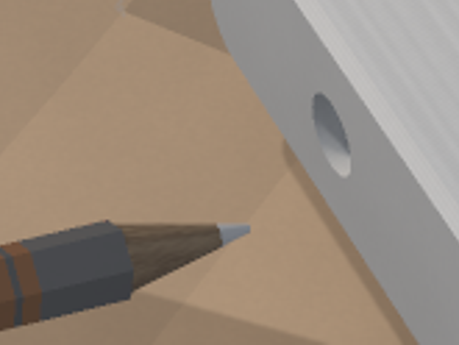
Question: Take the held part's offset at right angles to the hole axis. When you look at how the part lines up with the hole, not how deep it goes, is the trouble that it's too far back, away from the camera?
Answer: No

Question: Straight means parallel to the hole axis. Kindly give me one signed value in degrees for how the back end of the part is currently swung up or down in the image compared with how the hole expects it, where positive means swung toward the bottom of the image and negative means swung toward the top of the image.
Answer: -6°

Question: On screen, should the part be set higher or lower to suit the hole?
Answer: higher
